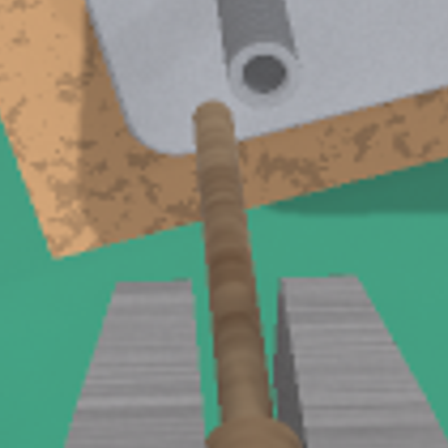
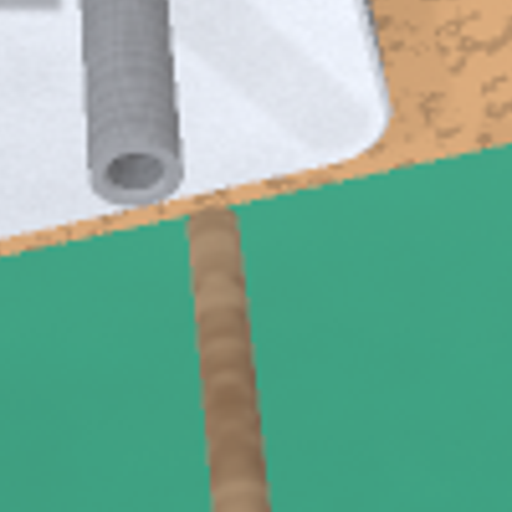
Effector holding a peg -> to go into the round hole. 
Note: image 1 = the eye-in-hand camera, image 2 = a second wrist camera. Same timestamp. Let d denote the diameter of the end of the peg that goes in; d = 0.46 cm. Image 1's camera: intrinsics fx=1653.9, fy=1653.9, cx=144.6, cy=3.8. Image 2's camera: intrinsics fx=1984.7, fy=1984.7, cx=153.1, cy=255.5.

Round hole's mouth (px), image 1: (264, 76)
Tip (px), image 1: (212, 117)
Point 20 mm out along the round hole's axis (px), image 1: (279, 158)
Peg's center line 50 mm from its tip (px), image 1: (243, 384)
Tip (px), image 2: (212, 220)
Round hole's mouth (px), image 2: (136, 176)
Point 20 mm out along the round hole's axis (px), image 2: (148, 348)
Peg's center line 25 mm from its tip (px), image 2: (235, 451)
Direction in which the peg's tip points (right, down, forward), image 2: [-0.06, -0.76, 0.64]
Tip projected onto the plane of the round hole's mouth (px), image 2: (206, 161)
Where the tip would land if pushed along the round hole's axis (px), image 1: (209, 89)
